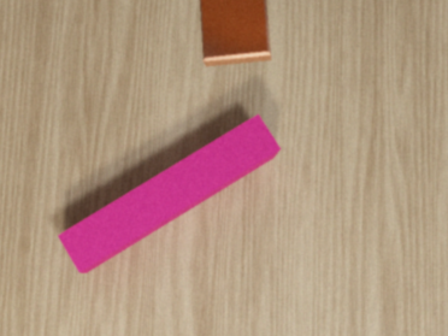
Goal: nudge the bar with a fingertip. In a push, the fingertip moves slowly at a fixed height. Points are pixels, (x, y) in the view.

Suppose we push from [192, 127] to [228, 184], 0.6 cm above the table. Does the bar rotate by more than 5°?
Yes.
